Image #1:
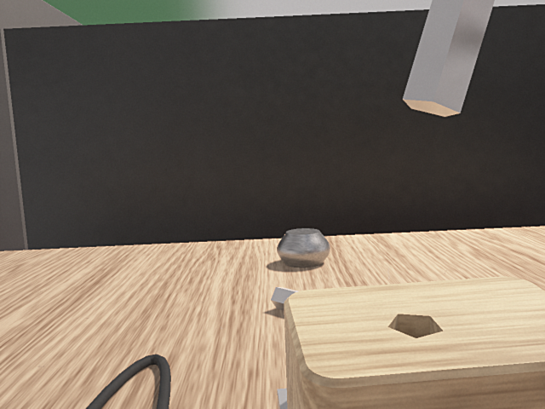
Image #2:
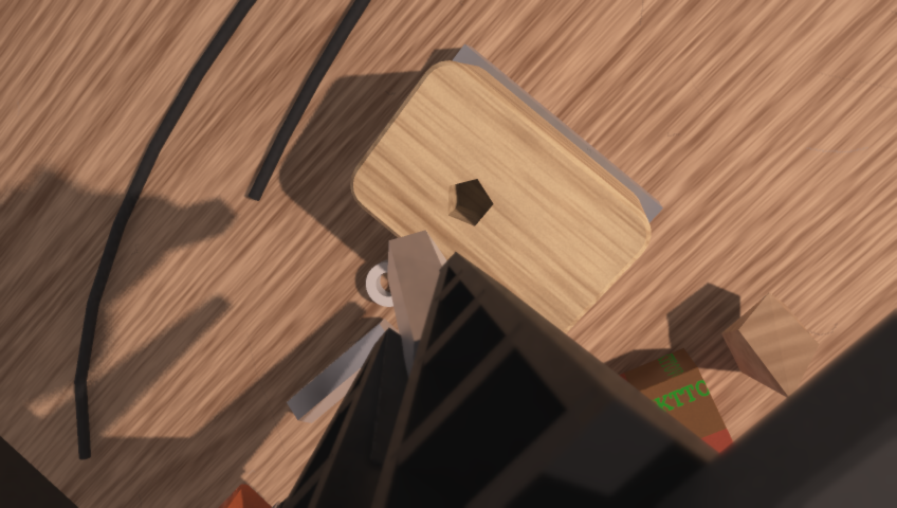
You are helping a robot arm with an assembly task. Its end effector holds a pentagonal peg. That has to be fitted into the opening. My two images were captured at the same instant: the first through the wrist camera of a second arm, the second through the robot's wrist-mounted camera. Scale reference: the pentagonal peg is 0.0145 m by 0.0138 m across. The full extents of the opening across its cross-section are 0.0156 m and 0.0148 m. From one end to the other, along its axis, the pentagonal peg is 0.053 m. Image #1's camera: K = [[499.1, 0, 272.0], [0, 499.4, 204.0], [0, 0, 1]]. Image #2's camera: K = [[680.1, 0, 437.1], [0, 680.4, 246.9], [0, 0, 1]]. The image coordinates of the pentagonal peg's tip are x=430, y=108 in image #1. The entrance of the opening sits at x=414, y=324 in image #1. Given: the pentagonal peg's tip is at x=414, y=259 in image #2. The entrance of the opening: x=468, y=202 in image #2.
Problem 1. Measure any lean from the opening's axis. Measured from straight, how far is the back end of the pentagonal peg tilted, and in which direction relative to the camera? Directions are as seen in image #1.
15°, away from the camera
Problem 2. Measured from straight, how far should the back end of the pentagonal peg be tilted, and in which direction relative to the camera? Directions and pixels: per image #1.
15°, toward the camera
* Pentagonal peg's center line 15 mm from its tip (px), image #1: x=447, y=50
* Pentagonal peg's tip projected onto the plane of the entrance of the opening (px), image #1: x=421, y=331
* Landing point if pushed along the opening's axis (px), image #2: x=461, y=212
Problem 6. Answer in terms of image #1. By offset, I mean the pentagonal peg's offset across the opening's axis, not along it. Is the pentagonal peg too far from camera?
No
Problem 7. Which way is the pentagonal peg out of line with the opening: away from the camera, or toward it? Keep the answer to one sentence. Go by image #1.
It is out of line toward the camera.
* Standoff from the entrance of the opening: 62.8 mm
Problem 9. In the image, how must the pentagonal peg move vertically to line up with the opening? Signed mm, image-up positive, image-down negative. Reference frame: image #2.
+3.6 mm
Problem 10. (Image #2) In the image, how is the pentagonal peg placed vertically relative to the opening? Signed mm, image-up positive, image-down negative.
-3.6 mm
